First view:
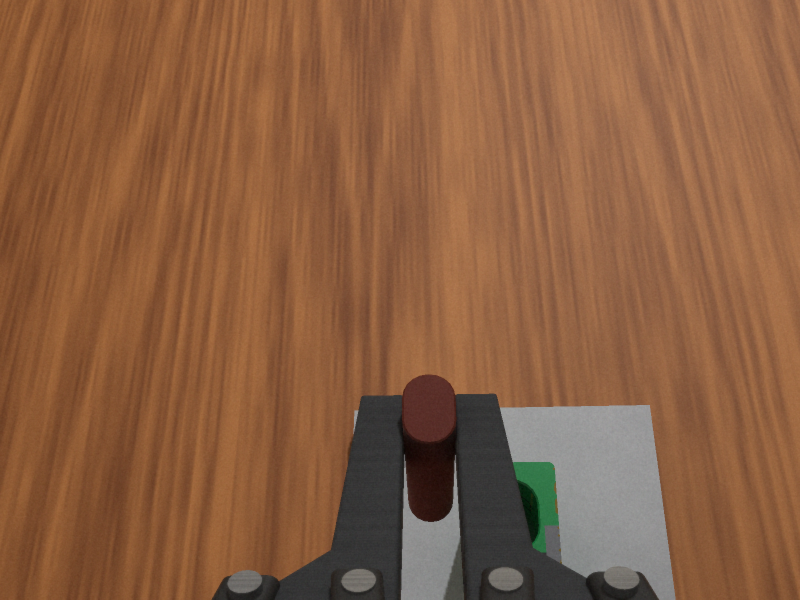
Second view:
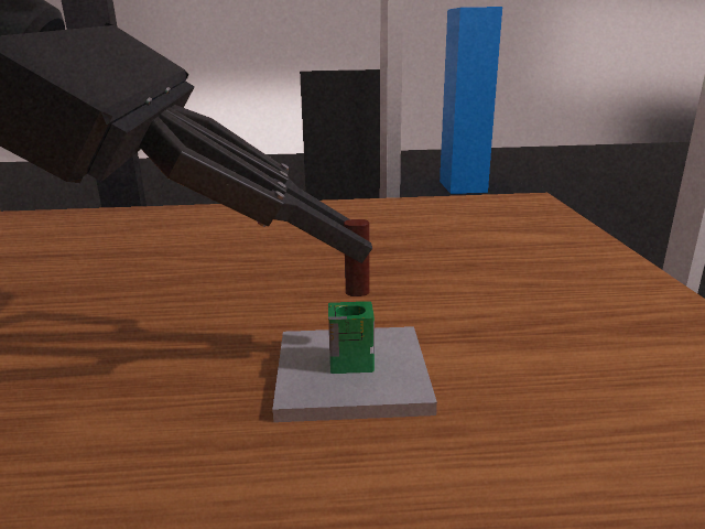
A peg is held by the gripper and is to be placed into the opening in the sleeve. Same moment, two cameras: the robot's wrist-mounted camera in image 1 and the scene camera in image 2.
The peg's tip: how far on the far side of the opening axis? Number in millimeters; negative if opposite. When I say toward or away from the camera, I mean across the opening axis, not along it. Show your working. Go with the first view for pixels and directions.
The first view: tip at [430, 491], opening at [511, 515]
The second view: tip at [357, 292], opening at [350, 310]
Let g be the gap along the axis, d the offset away from the first view's camera, and s the offset to the right in the first view
s ≈ -16.4 mm
In the first view it looks 3.0 mm out along the axis: 0.33 g + 0.94 d + 0.11 s = 3.0
In the second view it looks 9.4 mm out along the axis: 0.89 g + 0.02 d - 0.46 s = 9.4
Solving: g = 2.0 mm, d = 4.4 mm
Final answer: 4.4
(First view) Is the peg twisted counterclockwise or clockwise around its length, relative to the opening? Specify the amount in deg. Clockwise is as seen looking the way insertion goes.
1° counterclockwise
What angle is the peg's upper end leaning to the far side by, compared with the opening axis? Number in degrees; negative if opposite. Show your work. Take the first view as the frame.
If it were straight, the peg would be seen about 21° from end-on
It's seen about 20° from end-on
Its upper end leans 21 - 20 = 1° to the near side, so its tip points to the far side
Final answer: -1
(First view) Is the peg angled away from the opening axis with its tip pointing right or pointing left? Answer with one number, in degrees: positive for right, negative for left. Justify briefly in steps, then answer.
Tip at [430, 491]
30 mm back along its center line: [429, 433]
If it were straight, that would be at [423, 432]
The difference has a component of 6.2 px right
At about 5.53 px/mm, that's 6.2 / 5.53 = 1.1 mm
Its upper end leans asin(1.1 / 30) = 2° that way, so its tip points left
Final answer: -2
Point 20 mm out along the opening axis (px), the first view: [513, 479]
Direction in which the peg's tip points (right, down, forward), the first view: [0.03, 0.52, 0.85]
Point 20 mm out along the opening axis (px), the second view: [350, 274]
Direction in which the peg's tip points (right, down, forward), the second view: [0.02, 0.91, 0.42]
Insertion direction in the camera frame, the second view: [0.02, 0.92, 0.38]
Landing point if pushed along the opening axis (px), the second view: [357, 296]
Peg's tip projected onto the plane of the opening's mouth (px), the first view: [430, 495]
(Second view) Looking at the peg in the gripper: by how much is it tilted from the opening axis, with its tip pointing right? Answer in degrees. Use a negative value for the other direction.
0
